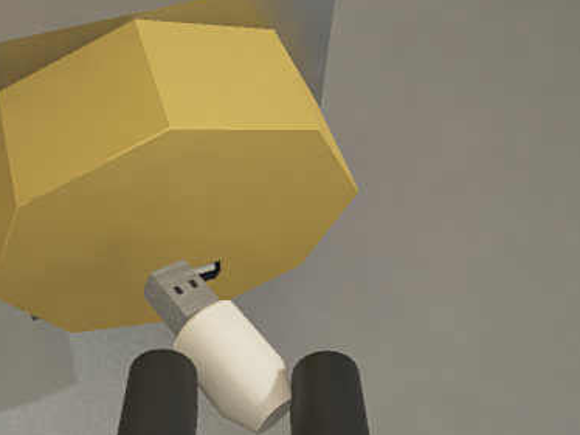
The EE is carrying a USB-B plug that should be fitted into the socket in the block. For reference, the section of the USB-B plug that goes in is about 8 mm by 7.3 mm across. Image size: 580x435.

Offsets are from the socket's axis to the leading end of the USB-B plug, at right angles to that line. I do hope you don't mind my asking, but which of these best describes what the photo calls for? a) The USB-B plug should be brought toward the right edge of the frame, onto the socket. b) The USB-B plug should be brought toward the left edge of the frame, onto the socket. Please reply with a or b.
a

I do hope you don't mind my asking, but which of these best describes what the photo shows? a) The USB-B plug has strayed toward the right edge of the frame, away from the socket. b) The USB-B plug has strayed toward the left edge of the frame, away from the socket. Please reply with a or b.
b

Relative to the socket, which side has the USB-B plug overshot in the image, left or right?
Left

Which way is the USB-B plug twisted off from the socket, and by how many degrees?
Clockwise, 26°

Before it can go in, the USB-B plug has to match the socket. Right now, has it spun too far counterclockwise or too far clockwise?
clockwise

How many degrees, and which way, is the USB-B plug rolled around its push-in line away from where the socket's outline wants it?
26° clockwise.

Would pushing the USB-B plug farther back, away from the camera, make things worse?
No

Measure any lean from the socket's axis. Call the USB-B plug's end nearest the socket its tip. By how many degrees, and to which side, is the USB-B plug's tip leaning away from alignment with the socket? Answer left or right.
22 degrees, left

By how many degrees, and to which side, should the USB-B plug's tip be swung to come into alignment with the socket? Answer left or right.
22 degrees, right
